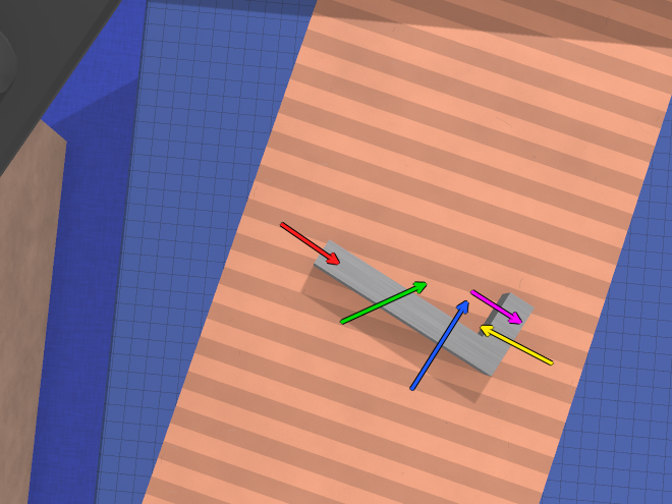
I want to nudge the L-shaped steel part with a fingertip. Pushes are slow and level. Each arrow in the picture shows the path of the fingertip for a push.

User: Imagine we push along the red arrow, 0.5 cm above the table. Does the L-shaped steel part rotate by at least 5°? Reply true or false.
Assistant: false
